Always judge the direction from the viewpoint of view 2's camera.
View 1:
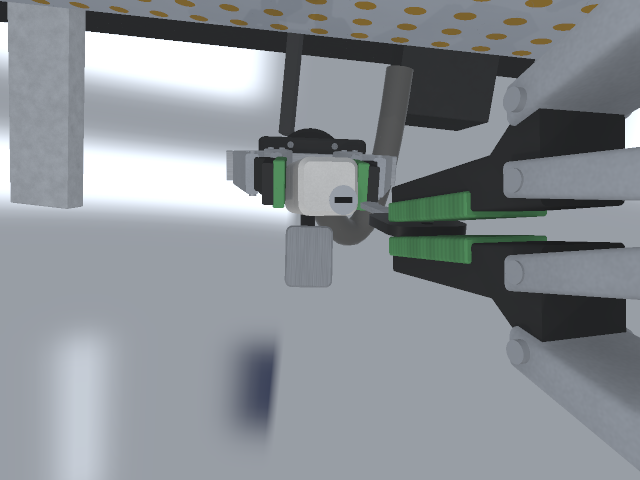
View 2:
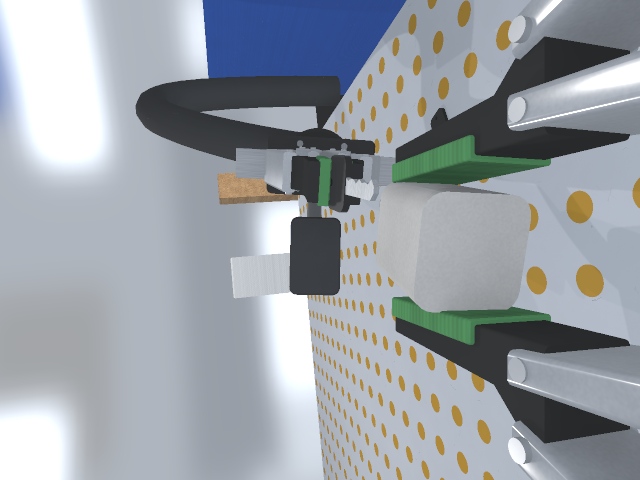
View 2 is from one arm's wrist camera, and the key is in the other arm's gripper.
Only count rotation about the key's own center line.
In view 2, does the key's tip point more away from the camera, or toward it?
Toward

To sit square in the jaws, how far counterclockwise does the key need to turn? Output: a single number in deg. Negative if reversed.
0

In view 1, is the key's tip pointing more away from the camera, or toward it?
Away
